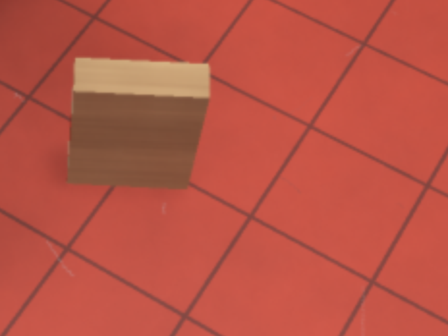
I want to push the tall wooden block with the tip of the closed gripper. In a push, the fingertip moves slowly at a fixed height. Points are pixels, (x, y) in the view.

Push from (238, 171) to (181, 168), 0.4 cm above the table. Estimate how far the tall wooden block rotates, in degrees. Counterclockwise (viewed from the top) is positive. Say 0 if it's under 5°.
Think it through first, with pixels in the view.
In the view, it goes mostly left.
The center of mass is at (134, 127). Projected to the push's height, it's at (128, 165).
The push's line passes through the center of mass.
Pushing left, through the center of mass, slides it with almost no turn.
Answer: 0
